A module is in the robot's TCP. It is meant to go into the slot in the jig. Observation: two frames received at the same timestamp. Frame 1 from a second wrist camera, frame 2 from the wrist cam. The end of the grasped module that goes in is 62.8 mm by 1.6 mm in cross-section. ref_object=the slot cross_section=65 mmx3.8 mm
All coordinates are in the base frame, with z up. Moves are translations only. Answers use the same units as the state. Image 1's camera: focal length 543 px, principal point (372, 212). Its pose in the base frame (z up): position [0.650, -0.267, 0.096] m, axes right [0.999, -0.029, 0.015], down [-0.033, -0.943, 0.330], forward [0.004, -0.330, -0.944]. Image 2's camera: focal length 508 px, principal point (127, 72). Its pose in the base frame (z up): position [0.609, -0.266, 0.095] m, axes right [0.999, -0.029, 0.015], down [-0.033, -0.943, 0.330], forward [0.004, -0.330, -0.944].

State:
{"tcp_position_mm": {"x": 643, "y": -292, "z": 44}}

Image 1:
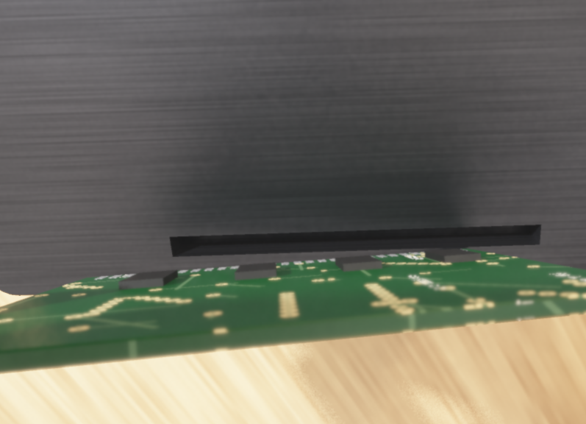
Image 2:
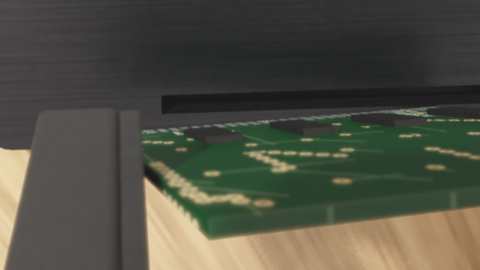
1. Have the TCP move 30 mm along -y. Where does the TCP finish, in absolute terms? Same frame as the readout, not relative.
{"x": 643, "y": -322, "z": 44}

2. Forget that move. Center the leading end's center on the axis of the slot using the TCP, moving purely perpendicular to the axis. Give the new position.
{"x": 654, "y": -290, "z": 44}
